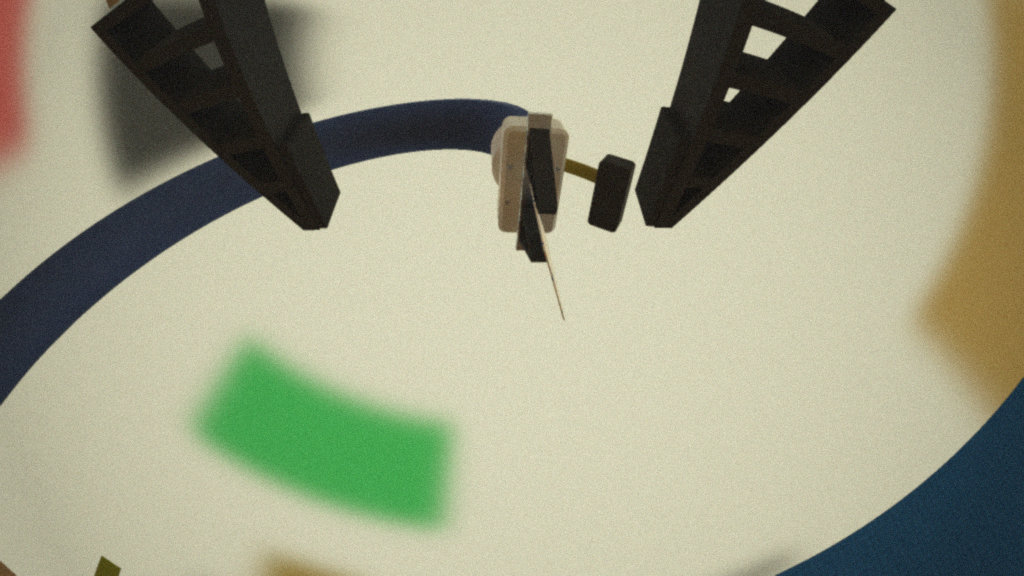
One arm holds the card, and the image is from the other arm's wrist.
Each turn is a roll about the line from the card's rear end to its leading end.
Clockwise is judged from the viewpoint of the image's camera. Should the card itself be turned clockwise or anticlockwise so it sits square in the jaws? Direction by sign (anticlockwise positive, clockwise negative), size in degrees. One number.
-20
